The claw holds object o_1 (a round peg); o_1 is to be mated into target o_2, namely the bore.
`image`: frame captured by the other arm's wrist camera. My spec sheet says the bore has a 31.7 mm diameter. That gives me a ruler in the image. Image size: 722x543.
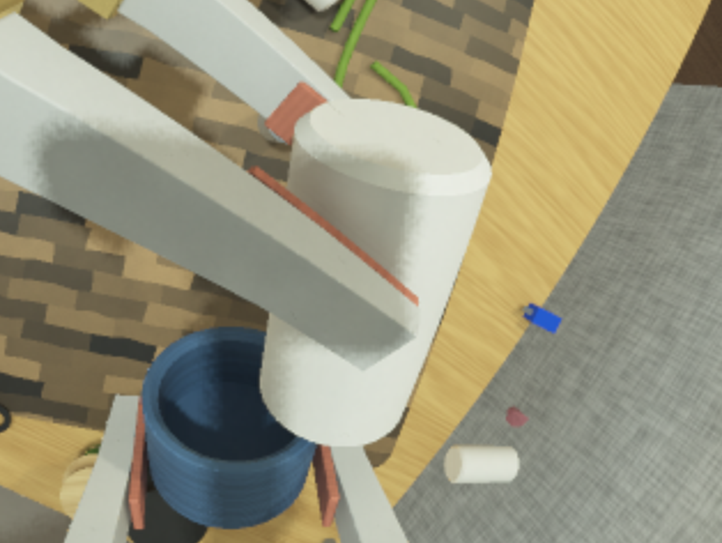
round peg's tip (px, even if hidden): [331, 393]
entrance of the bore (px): [234, 391]
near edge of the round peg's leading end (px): [326, 443]
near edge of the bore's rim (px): [218, 455]
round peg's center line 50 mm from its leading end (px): [388, 172]
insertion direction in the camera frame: [-0.06, 0.68, 0.73]
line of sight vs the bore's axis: 38°
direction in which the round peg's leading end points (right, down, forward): [-0.07, 0.72, 0.69]
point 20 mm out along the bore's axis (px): [240, 323]
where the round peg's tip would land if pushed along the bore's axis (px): [329, 400]
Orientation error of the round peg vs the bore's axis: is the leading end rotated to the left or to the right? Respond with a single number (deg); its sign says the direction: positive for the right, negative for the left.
0
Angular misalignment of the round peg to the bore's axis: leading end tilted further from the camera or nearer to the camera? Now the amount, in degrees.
nearer, 3°
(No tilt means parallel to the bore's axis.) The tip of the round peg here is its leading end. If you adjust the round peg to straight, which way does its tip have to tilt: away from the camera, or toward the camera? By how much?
Away from the camera, 3 degrees
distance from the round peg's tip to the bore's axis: 20 mm
